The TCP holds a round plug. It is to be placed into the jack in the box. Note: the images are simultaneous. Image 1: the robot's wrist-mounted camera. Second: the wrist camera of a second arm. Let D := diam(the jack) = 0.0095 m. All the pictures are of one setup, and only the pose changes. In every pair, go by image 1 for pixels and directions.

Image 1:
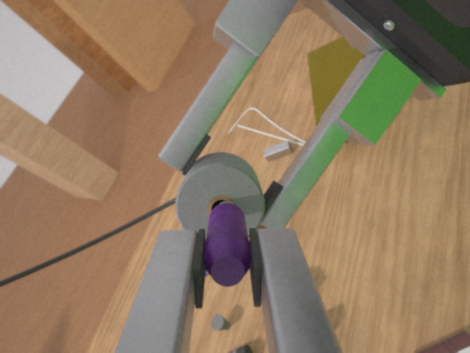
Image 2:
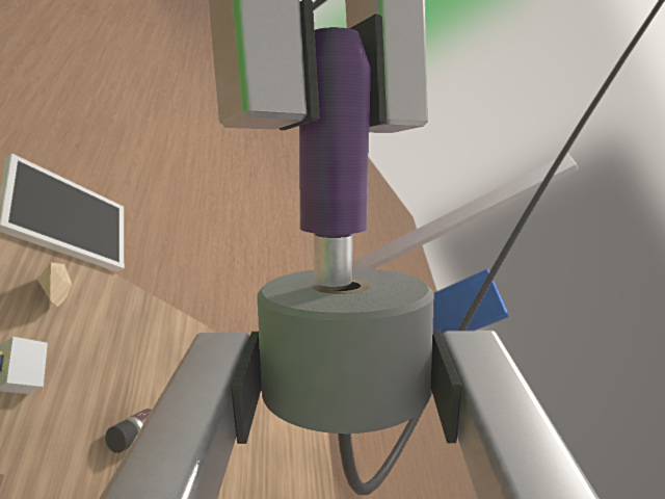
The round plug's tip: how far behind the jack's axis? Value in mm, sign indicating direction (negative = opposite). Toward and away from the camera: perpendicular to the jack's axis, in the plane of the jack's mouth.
-0.1
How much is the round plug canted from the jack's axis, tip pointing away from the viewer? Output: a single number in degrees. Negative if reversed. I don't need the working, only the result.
2
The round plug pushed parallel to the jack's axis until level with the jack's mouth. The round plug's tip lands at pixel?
x=226, y=208
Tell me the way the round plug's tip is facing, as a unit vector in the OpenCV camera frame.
[-0.04, -0.24, 0.97]
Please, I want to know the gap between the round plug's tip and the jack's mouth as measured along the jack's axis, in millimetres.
0.3

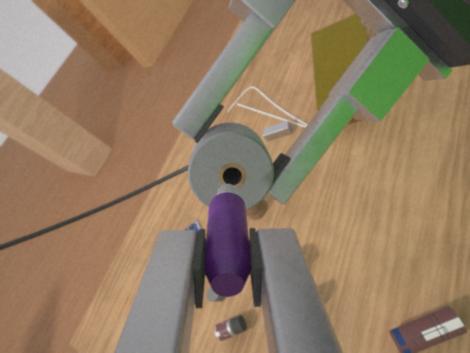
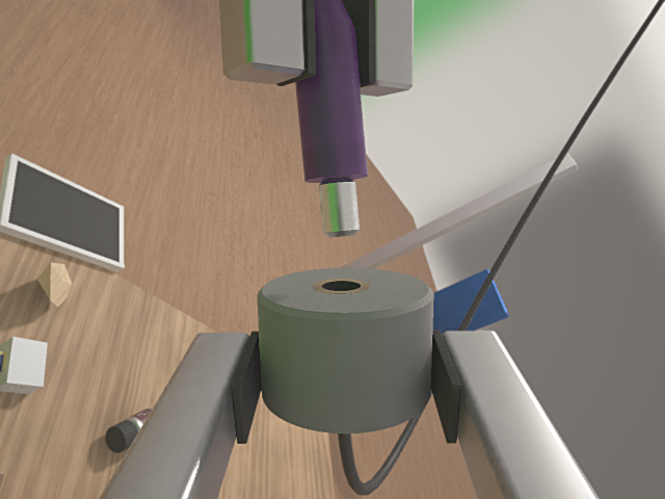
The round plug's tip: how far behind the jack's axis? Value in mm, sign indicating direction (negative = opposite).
2.8
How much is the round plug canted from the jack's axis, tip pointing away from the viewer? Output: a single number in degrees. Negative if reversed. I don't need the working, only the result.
-9
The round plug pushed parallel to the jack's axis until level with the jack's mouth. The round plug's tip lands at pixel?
x=227, y=182
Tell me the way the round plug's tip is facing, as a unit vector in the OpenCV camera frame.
[-0.03, -0.48, 0.88]
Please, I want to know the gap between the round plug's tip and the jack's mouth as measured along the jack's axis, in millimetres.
11.5

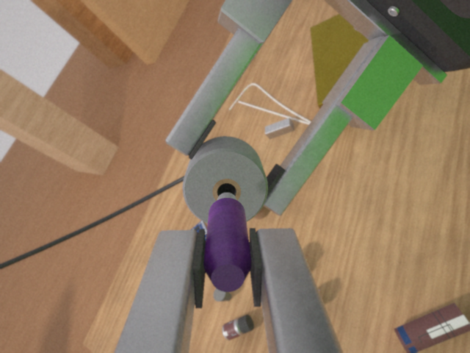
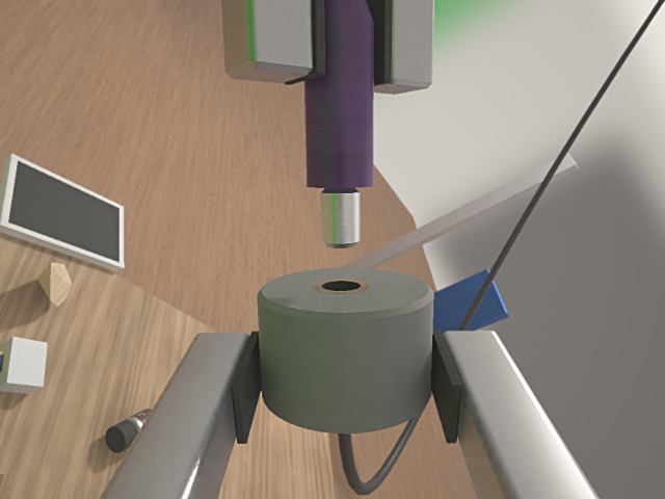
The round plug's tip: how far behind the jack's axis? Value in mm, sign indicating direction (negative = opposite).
0.0
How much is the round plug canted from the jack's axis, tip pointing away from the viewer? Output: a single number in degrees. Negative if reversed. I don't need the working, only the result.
0
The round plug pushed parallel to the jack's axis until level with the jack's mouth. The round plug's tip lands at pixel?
x=226, y=192
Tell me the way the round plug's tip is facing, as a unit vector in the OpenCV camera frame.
[-0.04, -0.36, 0.93]
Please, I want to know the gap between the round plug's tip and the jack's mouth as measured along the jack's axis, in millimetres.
9.8

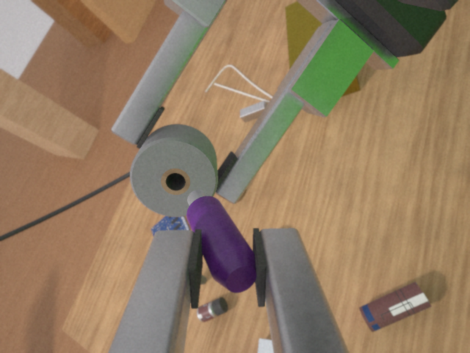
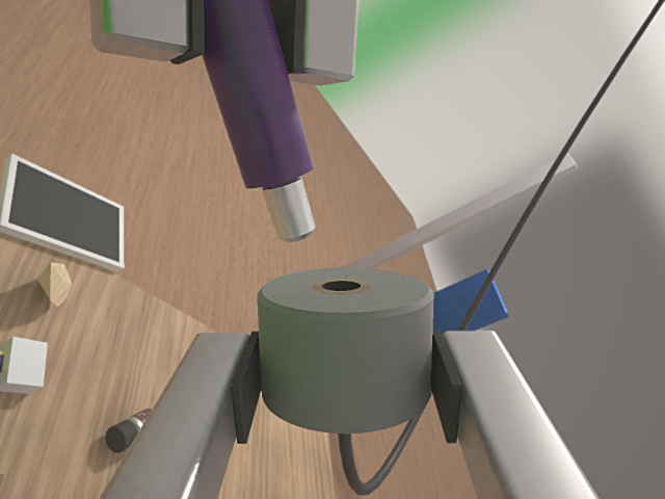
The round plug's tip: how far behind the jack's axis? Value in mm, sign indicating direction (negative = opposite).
0.1
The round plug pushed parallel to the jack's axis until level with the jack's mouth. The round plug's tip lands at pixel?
x=197, y=185
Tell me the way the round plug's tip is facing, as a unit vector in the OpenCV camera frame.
[-0.35, -0.40, 0.84]
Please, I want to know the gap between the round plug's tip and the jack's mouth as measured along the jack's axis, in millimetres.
12.7

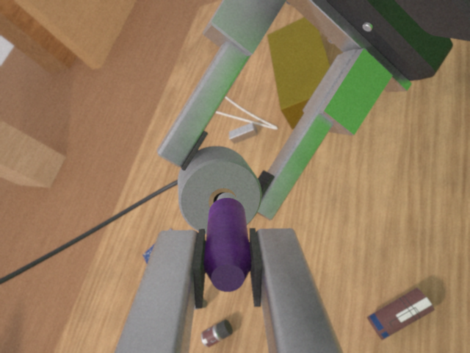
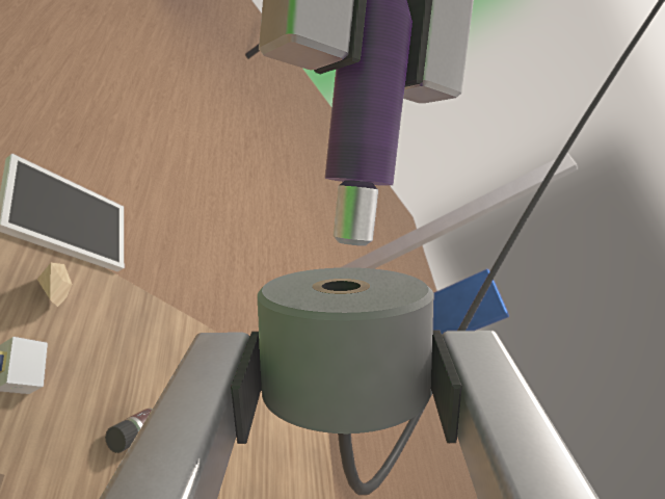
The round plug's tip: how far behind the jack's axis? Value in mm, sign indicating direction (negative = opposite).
-4.8
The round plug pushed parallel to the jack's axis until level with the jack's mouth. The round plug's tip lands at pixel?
x=223, y=191
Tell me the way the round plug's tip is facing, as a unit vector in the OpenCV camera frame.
[-0.04, -0.36, 0.93]
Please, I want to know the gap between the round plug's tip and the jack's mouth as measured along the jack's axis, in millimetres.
11.0

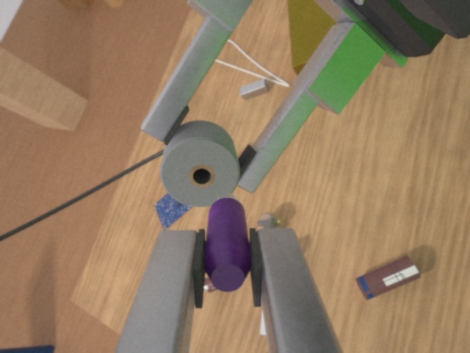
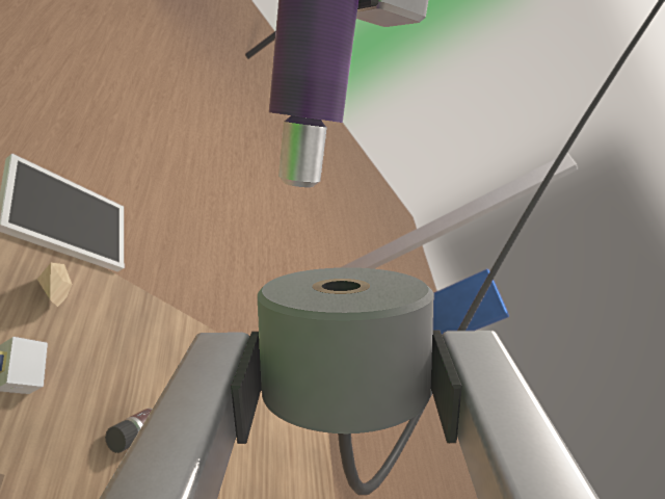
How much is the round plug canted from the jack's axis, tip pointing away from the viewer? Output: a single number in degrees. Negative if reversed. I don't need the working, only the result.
9
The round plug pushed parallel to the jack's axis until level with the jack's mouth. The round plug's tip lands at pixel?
x=223, y=174
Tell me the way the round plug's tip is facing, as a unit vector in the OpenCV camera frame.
[-0.04, -0.36, 0.93]
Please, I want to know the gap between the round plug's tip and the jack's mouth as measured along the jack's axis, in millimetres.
24.6
